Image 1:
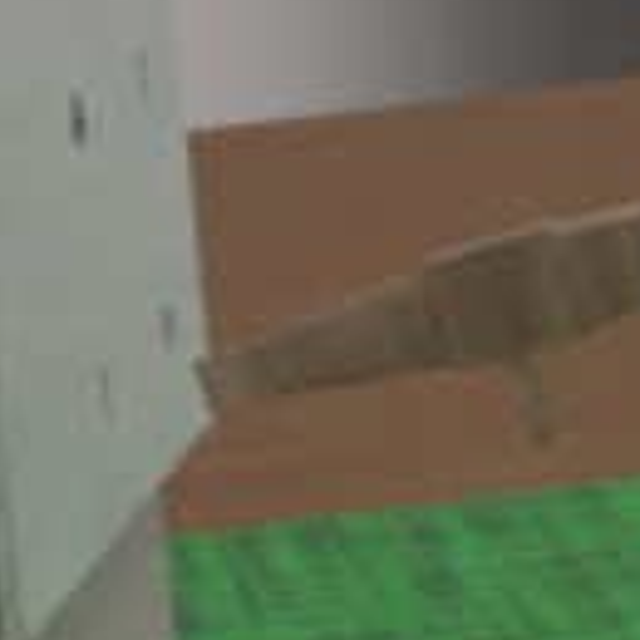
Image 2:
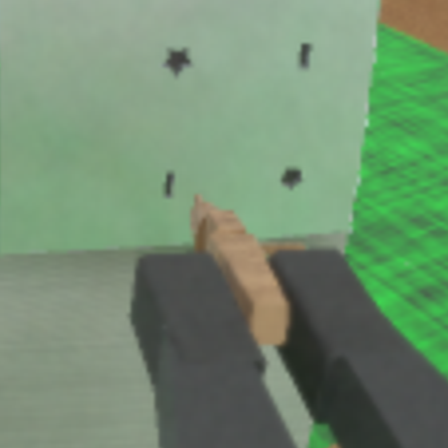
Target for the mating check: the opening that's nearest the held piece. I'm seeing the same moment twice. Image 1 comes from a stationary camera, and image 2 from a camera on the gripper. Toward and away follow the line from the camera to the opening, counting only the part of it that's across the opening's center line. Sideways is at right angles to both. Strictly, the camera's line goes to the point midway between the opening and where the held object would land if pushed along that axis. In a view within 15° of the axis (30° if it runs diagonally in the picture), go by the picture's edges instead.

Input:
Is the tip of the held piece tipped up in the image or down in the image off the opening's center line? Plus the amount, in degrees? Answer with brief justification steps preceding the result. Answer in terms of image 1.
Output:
Tip at (202, 386)
30 mm back along its center line: (584, 272)
If it were straight, that would be at (616, 370)
The difference has a component of 97.5 px up in the image
At about 14.35 px/mm, that's 97.5 / 14.35 = 6.8 mm
Its back end leans asin(6.8 / 30) = 13° that way, so its tip points down in the image
Final answer: 13° down
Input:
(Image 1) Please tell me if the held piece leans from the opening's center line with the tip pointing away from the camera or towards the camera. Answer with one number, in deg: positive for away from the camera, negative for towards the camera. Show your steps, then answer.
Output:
If it were straight, the held piece would be seen about 76° from end-on
It's seen about 66° from end-on
Its back end leans 76 - 66 = 10° towards the camera, so its tip points away from the camera
Final answer: +10
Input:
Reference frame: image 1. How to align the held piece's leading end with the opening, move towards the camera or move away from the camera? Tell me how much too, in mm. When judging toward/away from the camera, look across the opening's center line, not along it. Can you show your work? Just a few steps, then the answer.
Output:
Image 1: tip at (202, 386), opening at (106, 392)
Image 2: tip at (196, 207), opening at (169, 185)
Let g be the gap along the axis, d the offset away from image 1's camera, and s the offset downward in image 1
s ≈ -0.1 mm
In image 1 it looks 7.0 mm out along the axis: 0.96 g + 0.26 d = 7.0
In image 2 it looks 2.1 mm across the axis (right is positive): 0.75 d - 0.66 s = 2.1
Solving: g = 6.6 mm, d = 2.7 mm
Final answer: 2.7 mm towards
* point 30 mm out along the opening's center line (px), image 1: (519, 376)
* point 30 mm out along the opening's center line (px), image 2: (221, 291)
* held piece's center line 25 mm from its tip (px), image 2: (224, 252)
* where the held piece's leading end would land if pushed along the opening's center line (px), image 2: (185, 187)
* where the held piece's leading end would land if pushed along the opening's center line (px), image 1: (116, 390)
